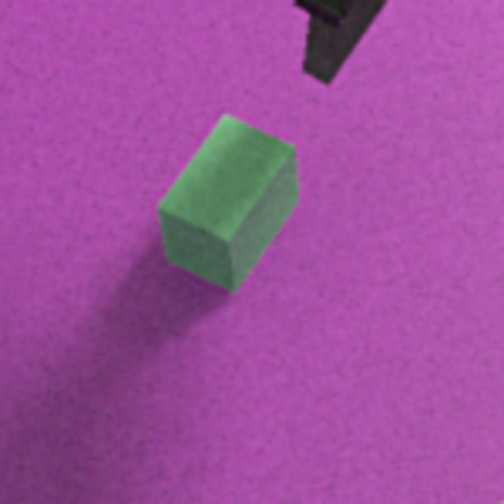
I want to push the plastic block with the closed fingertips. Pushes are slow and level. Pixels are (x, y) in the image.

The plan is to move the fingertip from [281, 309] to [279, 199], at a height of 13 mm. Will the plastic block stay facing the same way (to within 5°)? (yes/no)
no
